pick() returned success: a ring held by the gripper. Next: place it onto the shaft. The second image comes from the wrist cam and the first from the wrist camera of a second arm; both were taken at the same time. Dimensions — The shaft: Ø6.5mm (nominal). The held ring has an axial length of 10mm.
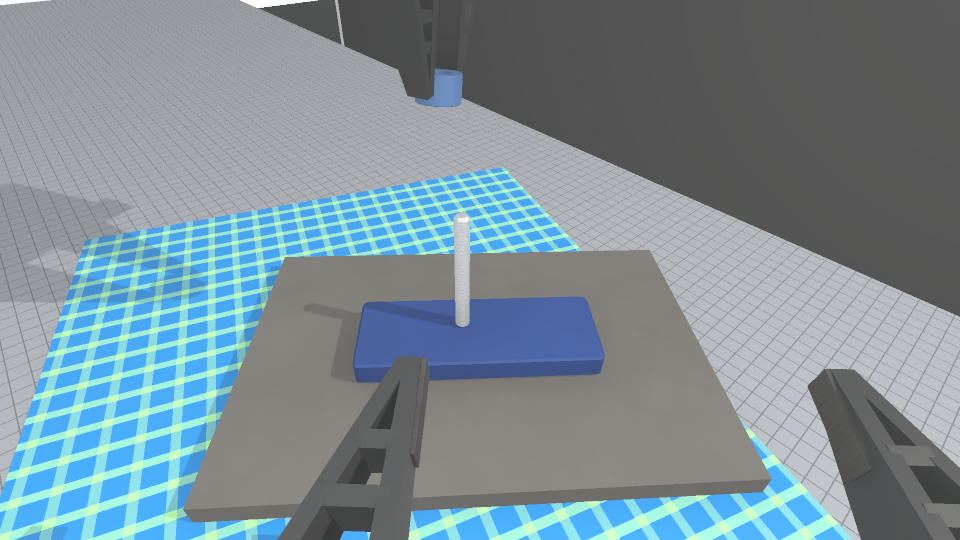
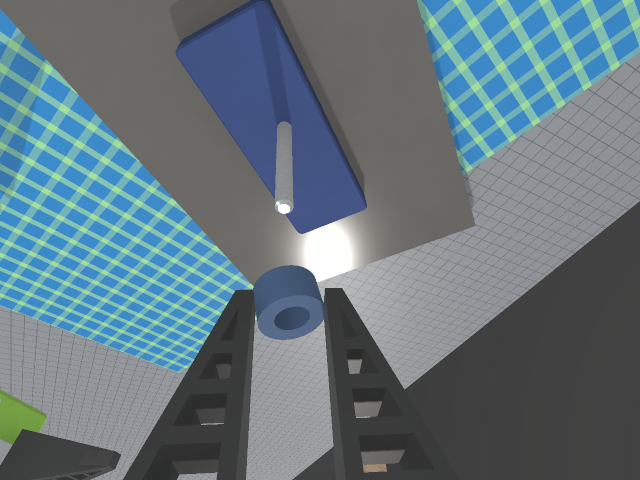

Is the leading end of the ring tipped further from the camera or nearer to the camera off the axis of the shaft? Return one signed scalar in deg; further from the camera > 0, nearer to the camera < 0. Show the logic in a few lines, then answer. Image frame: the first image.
If it were straight, the ring would be seen about 70° from end-on
It's seen about 79° from end-on
Its rear end leans 79 - 70 = 9° further from the camera, so its leading end points nearer to the camera
So: -9
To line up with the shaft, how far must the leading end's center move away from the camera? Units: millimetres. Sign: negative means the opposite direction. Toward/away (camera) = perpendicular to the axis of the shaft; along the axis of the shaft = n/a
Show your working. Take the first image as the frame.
The first image: leading end at x=438, y=102, shaft at x=461, y=215
The second image: leading end at x=284, y=287, shaft at x=284, y=208
Let g be the gap along the axis, d the offset away from the first image's camera, and s the offset to the right in the first image
s ≈ -7.9 mm
In the first image it looks 39.1 mm out along the axis: 0.84 g + 0.54 d + 0.01 s = 39.1
In the second image it looks 0.3 mm across the axis (right is positive): 0.88 d + 0.48 s = 0.3
Solving: g = 43.7 mm, d = 4.6 mm
So: -4.6
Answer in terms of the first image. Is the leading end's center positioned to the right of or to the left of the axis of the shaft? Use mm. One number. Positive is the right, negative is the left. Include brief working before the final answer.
Leading end at x=438, y=102, shaft at x=461, y=215
Gap along the axis ≈ 43.6 mm
Pushed straight on, it lands at x=442, y=209
Its miss has a component of 19.6 px to the left
Scale that way ≈ 2.5 px/mm
Offset = 19.6 / 2.5 = 7.8 mm
So: -7.8
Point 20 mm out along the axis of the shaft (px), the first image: x=461, y=169
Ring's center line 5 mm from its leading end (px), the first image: x=438, y=87
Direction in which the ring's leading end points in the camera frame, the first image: [-0.07, 0.87, 0.49]
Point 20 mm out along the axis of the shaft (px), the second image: x=283, y=248
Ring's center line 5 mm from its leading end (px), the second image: x=288, y=302
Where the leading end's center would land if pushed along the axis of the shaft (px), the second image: x=285, y=187
